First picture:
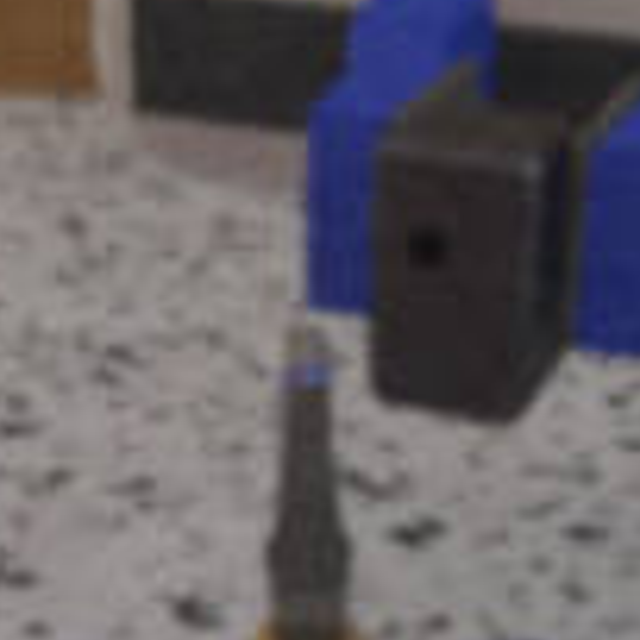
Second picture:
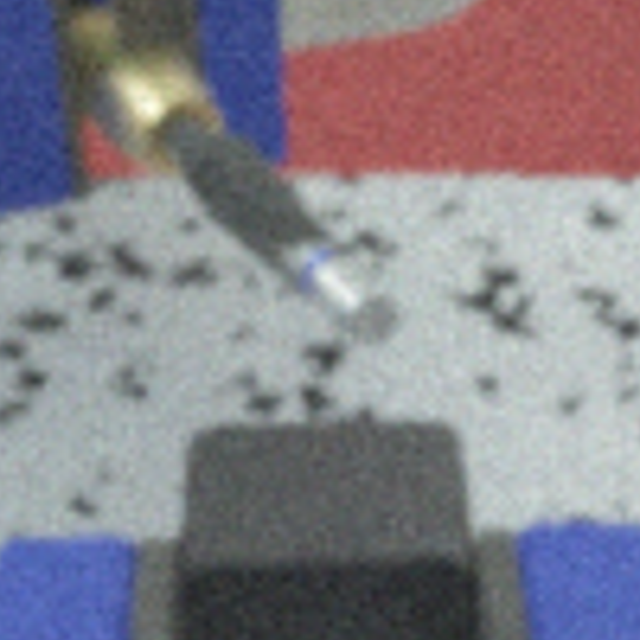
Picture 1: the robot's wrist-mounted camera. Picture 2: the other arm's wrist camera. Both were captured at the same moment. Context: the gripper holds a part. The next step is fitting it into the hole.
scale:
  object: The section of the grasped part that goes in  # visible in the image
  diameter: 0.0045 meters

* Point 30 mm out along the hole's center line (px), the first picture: (318, 356)
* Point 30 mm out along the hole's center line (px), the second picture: (353, 315)

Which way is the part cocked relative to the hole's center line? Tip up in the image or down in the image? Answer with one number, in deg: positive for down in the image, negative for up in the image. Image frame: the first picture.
-5.9

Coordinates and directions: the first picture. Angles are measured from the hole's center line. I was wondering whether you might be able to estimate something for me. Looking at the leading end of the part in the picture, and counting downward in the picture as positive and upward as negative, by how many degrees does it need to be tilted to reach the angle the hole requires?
+5.9°
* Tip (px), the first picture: (306, 346)
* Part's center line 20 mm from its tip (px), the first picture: (307, 461)
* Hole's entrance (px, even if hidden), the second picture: (365, 543)

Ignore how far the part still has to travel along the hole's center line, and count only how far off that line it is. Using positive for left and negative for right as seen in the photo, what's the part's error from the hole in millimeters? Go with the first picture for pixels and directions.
+1.6 mm

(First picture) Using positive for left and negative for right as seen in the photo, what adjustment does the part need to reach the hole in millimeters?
-1.6 mm
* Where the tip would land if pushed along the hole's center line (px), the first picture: (409, 246)
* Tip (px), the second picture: (374, 320)
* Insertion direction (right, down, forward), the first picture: [0.34, -0.47, 0.81]

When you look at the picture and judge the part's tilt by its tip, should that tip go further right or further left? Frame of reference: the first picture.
The tip should go further right.

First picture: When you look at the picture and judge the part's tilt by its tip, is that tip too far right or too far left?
The tip is too far left.
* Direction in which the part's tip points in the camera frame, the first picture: [-0.02, -0.59, 0.81]
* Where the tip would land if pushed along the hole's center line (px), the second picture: (389, 540)
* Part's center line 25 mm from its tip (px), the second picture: (261, 211)
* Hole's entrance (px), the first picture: (424, 251)
